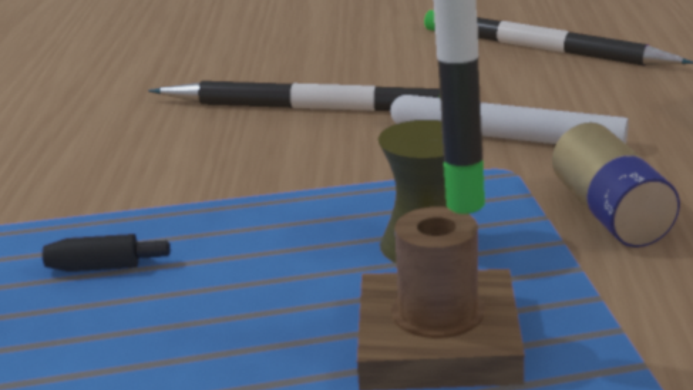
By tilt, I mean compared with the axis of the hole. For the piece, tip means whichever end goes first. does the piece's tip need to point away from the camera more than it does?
yes
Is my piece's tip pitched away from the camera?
No.
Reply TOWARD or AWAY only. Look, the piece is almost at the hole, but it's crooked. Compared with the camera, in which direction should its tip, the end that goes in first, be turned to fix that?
AWAY
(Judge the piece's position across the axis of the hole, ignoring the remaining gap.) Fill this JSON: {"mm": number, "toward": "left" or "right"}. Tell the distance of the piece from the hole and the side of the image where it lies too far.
{"mm": 8.3, "toward": "right"}
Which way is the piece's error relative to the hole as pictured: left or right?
Right
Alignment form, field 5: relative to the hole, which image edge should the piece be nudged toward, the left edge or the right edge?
Left edge
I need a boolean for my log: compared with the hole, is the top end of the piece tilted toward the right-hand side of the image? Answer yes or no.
no
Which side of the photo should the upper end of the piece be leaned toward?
The right.
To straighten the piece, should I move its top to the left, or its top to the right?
Top to the right
